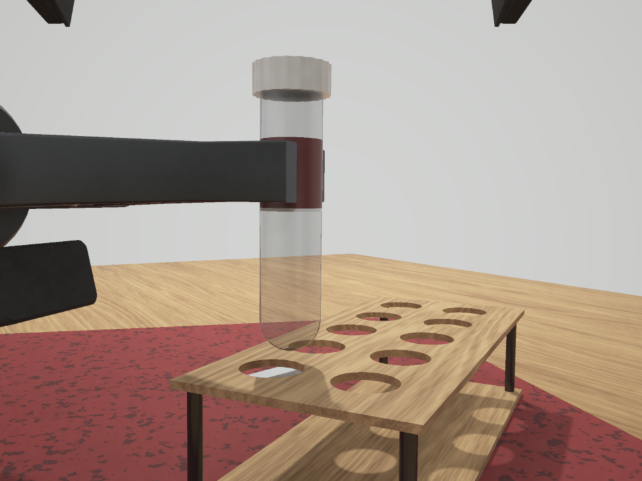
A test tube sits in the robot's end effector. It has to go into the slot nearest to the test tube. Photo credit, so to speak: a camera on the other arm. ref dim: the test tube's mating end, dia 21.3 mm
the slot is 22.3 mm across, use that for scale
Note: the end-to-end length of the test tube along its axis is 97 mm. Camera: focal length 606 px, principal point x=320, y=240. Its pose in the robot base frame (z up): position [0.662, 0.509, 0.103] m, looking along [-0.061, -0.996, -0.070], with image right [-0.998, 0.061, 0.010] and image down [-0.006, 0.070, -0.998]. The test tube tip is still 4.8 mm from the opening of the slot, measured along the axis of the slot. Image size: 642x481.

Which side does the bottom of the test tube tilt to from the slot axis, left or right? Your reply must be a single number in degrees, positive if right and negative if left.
0
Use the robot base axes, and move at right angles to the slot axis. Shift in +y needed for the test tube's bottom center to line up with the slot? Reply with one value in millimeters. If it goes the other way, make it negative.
5.8
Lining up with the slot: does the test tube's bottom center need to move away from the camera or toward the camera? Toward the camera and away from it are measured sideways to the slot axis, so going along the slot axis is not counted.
Toward
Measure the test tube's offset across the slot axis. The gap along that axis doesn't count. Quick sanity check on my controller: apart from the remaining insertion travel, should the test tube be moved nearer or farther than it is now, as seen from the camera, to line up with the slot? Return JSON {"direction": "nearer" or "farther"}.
{"direction": "nearer"}
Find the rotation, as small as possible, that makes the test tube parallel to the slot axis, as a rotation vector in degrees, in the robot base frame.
[0, 0, 0]
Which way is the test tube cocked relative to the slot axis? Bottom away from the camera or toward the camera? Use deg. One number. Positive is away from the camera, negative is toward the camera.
0
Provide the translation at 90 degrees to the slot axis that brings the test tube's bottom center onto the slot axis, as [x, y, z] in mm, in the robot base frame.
[6.2, 5.8, 0.0]
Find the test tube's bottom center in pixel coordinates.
x=290, y=349
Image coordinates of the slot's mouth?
x=271, y=367
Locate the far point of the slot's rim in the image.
x=272, y=359
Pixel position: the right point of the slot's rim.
x=304, y=367
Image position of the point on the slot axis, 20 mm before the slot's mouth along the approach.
x=272, y=309
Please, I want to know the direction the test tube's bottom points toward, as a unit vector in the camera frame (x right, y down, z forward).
[-0.01, 1.00, 0.07]
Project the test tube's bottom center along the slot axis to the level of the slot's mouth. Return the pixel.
x=289, y=363
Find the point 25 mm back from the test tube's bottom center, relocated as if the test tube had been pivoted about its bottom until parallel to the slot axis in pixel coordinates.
x=290, y=278
